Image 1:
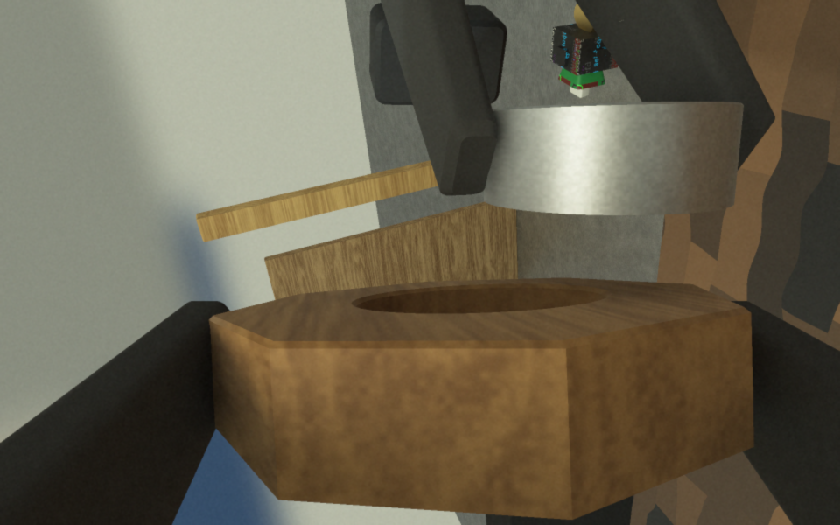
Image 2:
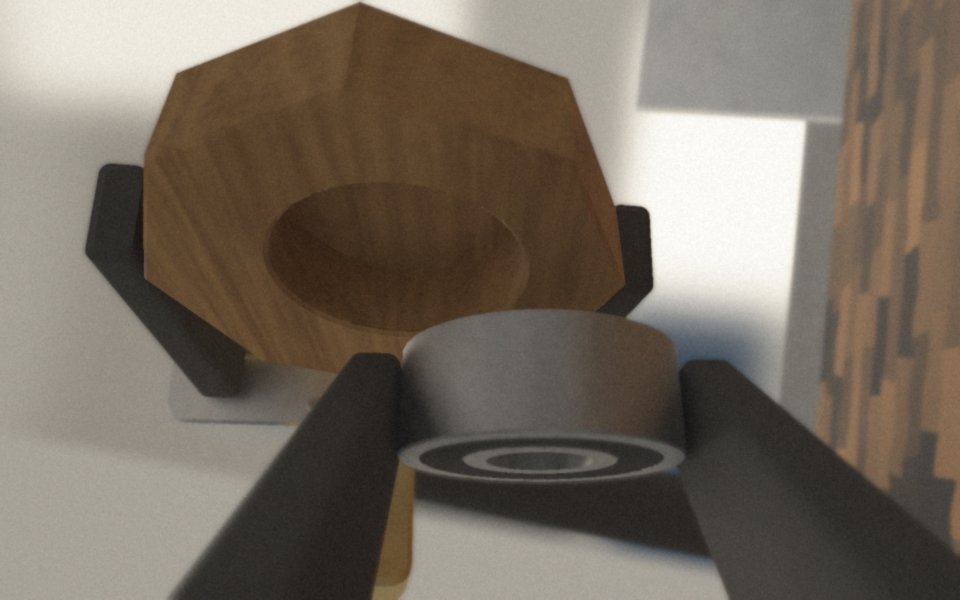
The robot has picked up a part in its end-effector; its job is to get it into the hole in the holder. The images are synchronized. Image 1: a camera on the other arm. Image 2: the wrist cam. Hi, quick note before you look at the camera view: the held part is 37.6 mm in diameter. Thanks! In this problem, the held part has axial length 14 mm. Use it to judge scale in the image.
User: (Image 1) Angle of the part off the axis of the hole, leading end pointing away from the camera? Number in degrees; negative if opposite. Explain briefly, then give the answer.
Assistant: Leading end at [601, 199]
10 mm back along its center line: [604, 135]
If it were straight, that would be at [599, 136]
The difference has a component of 1.9 px towards the camera
At about 1.18 px/mm, that's 1.9 / 1.18 = 1.6 mm
Its tail end leans asin(1.6 / 10) = 9° that way, so its leading end points away from the camera
So: 9

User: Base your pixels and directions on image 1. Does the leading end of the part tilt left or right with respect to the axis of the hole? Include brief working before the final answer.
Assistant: Leading end at [601, 199]
10 mm back along its center line: [604, 135]
If it were straight, that would be at [599, 136]
The difference has a component of 4.1 px right
At about 6.63 px/mm, that's 4.1 / 6.63 = 0.6 mm
Its tail end leans asin(0.6 / 10) = 3° that way, so its leading end points left
So: left

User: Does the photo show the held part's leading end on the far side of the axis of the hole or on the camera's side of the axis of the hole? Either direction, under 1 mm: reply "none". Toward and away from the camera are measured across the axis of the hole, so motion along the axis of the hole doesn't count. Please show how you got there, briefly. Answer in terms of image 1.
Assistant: Image 1: leading end at [601, 199], hole at [478, 295]
Image 2: leading end at [537, 359], hole at [397, 272]
Let g be the gap along the axis, d the offset away from image 1's camera, and s the offset to the right in image 1
s ≈ 19.6 mm
In image 1 it looks 14.6 mm out along the axis: 0.99 g + 0.11 d - 0.01 s = 14.6
In image 2 it looks 10.2 mm out along the axis: 0.82 g - 0.56 d + 0.11 s = 10.2
Solving: g = 14.2 mm, d = 6.5 mm
So: far side
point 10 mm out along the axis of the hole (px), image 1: [475, 231]
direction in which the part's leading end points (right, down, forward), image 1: [0.02, 0.98, 0.21]
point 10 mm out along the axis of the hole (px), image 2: [392, 329]
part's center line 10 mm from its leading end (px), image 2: [539, 430]
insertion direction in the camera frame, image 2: [0.02, -0.84, 0.54]
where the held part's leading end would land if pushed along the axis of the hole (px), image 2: [534, 276]
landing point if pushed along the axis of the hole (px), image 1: [604, 288]

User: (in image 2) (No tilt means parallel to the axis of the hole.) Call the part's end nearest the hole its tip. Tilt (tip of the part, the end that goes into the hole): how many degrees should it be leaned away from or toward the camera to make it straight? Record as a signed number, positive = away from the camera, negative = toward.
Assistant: 10°

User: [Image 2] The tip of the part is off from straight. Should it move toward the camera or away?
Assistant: away
